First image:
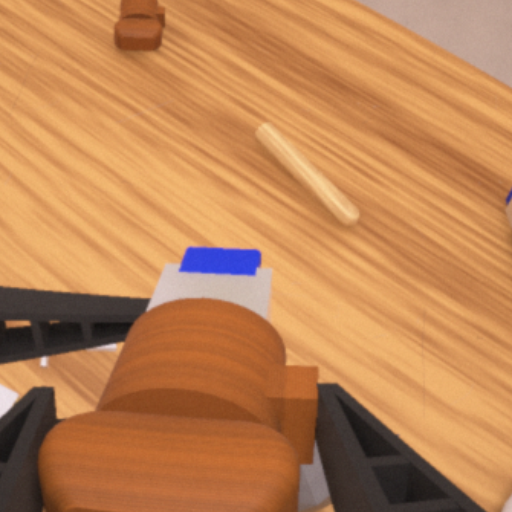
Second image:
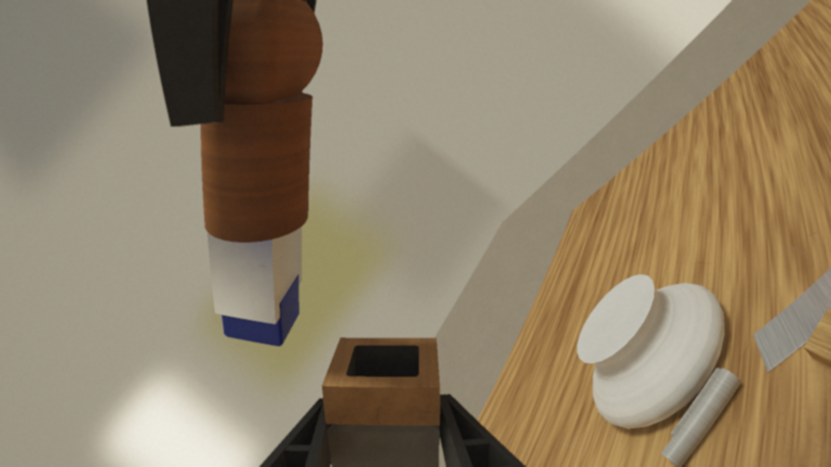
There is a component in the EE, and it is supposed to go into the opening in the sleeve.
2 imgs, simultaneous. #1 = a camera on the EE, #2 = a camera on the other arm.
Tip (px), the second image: (262,325)

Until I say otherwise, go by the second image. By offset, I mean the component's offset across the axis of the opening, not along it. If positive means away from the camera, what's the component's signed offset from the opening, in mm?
+12.9 mm

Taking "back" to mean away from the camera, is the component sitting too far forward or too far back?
too far back
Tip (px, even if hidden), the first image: (223,279)
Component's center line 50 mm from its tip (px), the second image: (258,85)
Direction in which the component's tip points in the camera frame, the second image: [-0.10, 0.92, 0.38]
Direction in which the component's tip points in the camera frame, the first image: [0.11, -0.28, 0.95]
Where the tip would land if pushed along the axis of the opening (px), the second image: (265,342)
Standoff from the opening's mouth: 4.1 mm
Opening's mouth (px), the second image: (384,360)

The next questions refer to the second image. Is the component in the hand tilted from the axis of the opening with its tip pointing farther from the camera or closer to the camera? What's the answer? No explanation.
Farther

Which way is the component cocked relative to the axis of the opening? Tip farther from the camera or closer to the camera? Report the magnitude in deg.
Farther, 11 degrees
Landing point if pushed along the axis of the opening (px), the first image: (222,272)

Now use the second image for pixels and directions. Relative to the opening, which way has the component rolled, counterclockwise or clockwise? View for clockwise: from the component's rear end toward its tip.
Clockwise
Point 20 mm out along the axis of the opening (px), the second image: (380,262)
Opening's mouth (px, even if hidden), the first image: (194,401)
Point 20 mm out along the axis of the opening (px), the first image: (197,455)

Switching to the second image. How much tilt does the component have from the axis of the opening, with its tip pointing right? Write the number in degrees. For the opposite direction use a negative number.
-4
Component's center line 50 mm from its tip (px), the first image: (178,460)
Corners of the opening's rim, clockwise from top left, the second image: (354,345), (419,345), (418,377), (345,376)
